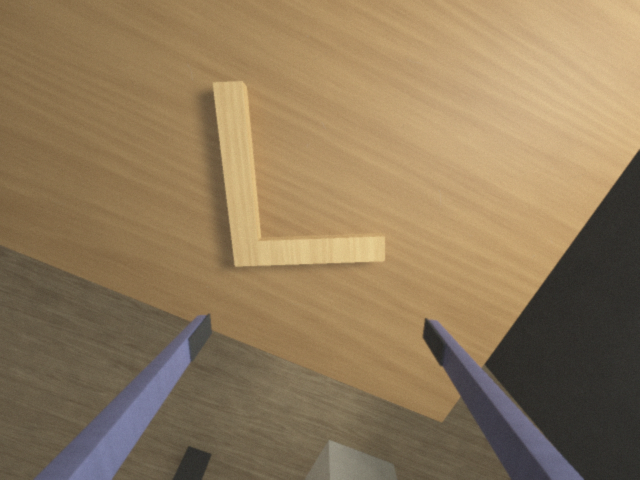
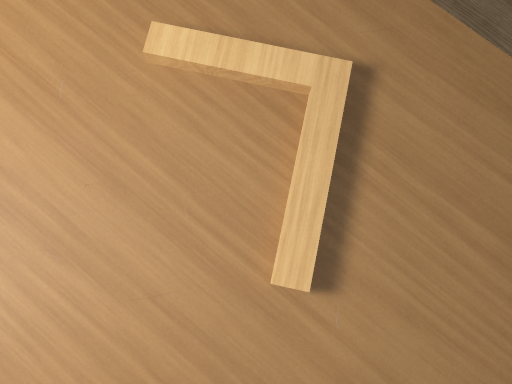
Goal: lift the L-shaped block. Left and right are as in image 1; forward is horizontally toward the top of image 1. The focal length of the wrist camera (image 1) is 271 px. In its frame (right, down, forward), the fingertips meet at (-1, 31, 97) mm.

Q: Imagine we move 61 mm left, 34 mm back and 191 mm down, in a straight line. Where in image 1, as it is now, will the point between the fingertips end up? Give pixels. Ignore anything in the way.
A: (262, 256)

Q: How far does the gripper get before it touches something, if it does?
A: About 178 mm

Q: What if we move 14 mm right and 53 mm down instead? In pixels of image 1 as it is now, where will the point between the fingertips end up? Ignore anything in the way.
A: (343, 272)

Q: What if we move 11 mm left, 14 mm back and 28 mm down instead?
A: (293, 320)

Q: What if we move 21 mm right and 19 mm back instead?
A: (373, 371)

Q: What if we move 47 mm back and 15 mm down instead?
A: (318, 401)
